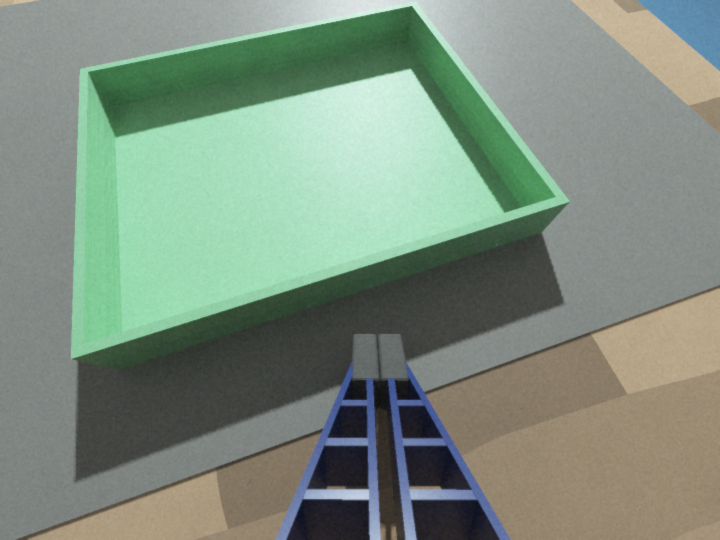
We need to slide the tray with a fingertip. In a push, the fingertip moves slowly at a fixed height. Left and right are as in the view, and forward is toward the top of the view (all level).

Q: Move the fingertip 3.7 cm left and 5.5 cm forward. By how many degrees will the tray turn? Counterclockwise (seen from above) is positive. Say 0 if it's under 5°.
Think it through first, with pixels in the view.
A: The push goes from [376, 348] to [295, 229].
In the view, it goes mostly up.
The center of mass is at [300, 154].
The push's line passes left of the center of mass.
Pushing up, left of the center of mass, turns it clockwise.
Answer: -10
